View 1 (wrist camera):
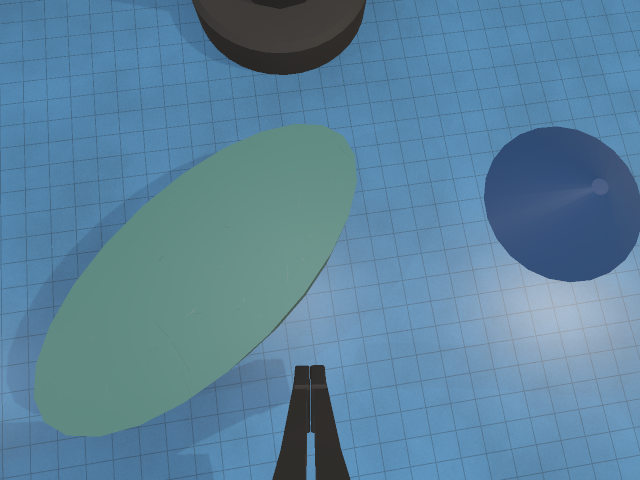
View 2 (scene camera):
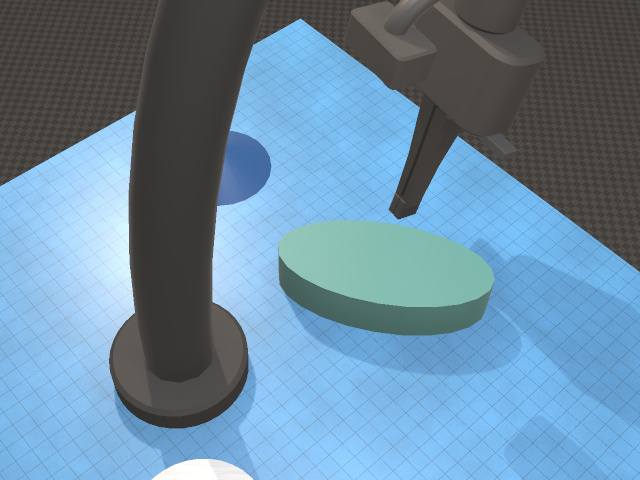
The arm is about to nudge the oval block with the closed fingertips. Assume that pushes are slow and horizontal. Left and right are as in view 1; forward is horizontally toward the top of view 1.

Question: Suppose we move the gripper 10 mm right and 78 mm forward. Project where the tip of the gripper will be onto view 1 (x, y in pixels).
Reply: (334, 198)

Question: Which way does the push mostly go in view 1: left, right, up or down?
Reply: up

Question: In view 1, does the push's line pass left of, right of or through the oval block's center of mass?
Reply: Right of it

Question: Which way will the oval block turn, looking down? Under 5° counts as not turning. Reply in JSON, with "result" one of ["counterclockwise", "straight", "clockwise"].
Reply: {"result": "counterclockwise"}

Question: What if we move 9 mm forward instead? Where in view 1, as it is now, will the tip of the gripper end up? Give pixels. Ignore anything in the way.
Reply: (310, 362)

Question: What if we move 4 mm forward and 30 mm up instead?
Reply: (310, 394)
